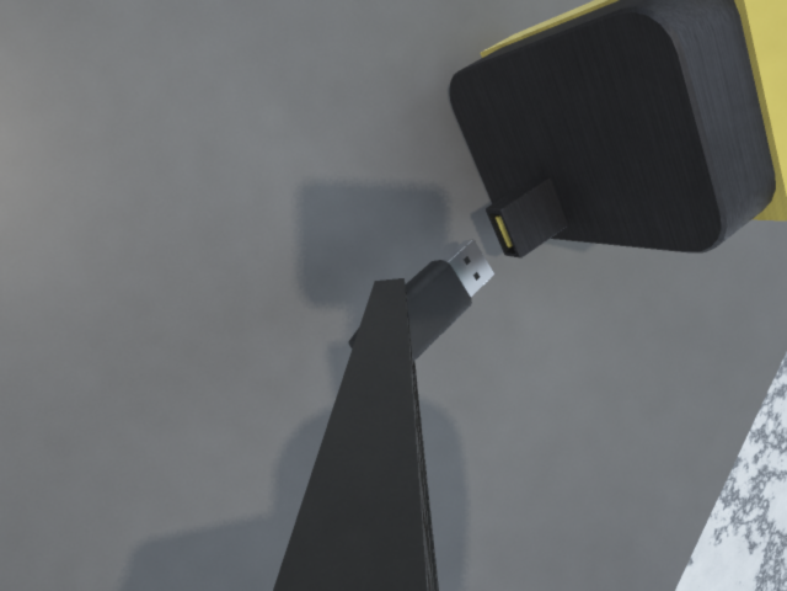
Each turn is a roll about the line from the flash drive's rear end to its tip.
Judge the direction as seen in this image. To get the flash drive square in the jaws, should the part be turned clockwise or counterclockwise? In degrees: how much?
24.3° clockwise
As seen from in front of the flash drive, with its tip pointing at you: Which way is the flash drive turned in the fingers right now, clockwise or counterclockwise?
Clockwise
